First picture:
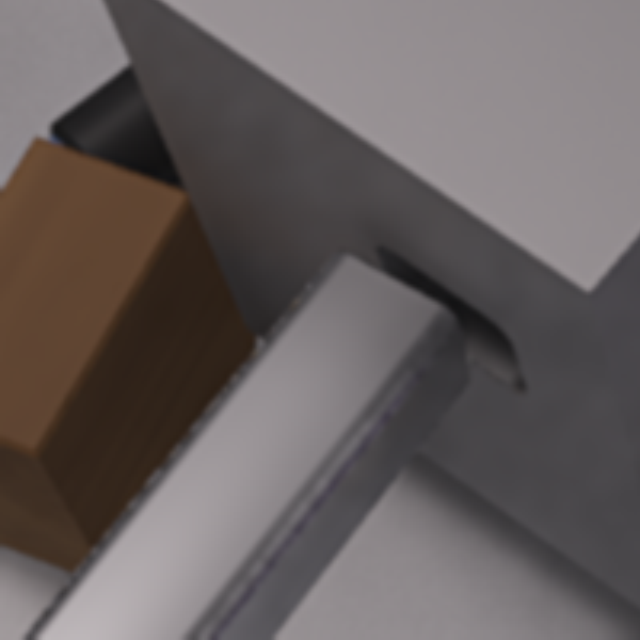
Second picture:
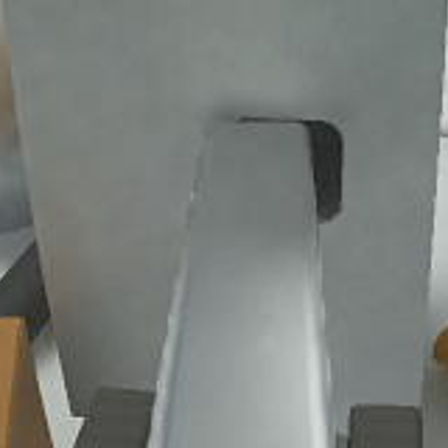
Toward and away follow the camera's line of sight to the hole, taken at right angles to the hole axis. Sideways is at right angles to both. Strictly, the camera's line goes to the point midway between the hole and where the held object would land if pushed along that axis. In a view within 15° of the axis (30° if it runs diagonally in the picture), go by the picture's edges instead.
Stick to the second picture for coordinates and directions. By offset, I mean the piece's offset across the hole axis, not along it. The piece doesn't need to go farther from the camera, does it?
Yes, it does.
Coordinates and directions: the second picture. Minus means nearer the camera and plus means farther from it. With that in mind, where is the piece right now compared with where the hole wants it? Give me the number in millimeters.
-1.0 mm
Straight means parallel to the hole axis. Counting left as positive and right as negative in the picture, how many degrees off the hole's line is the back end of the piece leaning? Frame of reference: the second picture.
-5°
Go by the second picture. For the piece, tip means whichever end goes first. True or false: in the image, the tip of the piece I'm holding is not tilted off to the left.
False
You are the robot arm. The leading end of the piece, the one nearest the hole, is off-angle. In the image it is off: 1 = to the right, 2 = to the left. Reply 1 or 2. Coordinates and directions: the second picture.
2
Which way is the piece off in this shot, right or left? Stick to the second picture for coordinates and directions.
It's off to the left.
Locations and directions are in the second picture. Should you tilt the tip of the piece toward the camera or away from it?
toward
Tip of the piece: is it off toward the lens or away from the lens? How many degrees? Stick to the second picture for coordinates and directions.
Away from the lens, 7°
